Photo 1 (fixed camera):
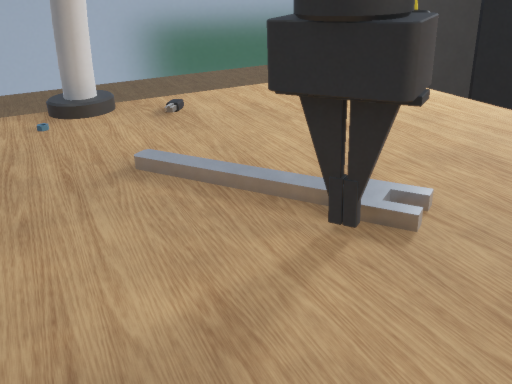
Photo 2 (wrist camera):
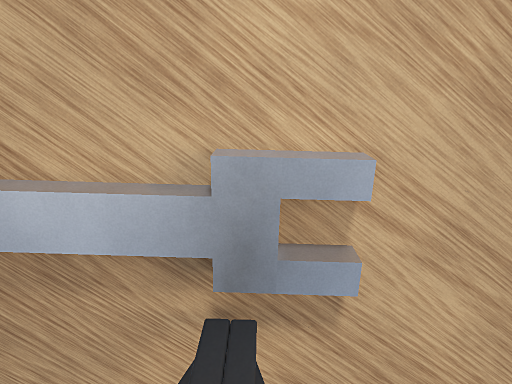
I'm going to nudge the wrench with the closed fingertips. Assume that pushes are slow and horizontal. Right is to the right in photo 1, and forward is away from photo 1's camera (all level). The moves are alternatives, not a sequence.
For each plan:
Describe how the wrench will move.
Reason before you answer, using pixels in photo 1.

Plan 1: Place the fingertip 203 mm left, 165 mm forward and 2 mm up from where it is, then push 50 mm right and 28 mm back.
Center of mass: [275, 182]
Path: [116, 151] to [160, 159]
The line of the push goes through the center of mass.
That leaves almost no lever to turn it.
Answer: It slides along with almost no turn.

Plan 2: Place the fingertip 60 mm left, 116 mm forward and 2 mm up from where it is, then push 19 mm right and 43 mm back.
Center of mass: [275, 182]
Path: [258, 164] to [281, 182]
Looking along the push, its line passes 2 mm left of the center of mass.
That leaves almost no lever to turn it.
Answer: It slides along with almost no turn.
